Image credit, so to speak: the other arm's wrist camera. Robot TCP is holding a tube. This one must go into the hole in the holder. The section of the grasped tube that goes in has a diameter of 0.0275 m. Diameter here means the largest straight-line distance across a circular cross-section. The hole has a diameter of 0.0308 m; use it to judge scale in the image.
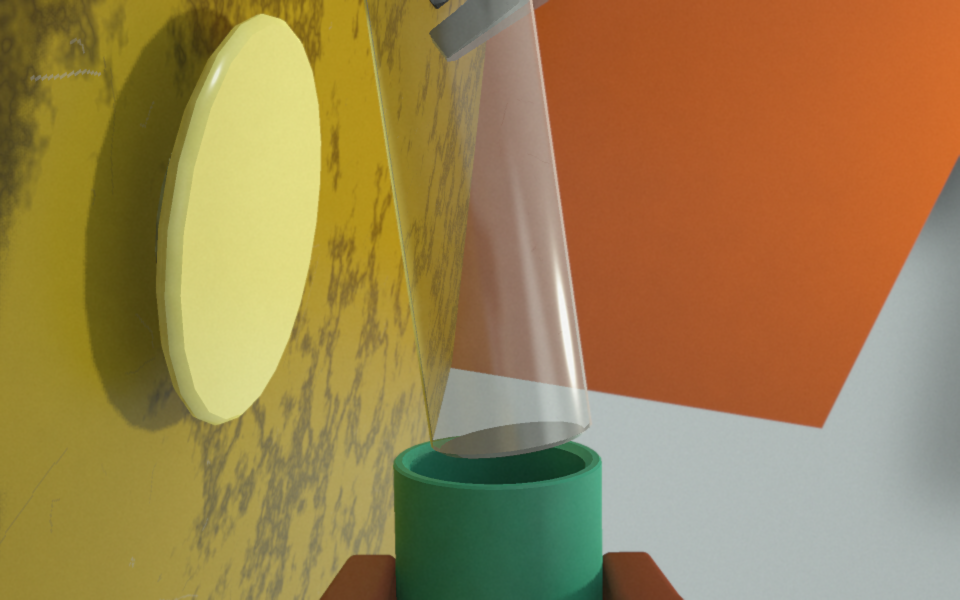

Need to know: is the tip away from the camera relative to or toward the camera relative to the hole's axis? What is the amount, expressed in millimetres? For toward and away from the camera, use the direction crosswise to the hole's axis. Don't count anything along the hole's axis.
toward, 4.1 mm
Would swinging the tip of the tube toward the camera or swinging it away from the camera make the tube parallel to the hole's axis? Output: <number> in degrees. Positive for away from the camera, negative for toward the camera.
1
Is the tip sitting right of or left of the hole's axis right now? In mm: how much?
right, 2.6 mm
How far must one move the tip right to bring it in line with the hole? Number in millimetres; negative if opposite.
-2.6
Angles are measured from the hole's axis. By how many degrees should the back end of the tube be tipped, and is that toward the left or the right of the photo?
8°, toward the right.
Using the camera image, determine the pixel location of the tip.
(511,438)
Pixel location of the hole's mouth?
(497,456)
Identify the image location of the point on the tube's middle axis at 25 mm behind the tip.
(490,292)
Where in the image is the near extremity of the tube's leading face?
(512,455)
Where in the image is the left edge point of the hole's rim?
(409,457)
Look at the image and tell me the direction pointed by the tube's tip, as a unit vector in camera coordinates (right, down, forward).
[0.14, 0.99, 0.05]
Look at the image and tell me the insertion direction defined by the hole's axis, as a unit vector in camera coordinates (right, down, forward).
[0.01, 1.00, 0.08]
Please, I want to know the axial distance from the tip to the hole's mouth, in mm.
4.2 mm
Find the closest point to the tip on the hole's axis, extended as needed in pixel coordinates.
(497,433)
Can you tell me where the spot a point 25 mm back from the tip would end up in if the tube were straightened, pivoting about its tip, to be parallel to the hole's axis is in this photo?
(510,291)
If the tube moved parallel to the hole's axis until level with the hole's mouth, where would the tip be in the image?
(512,462)
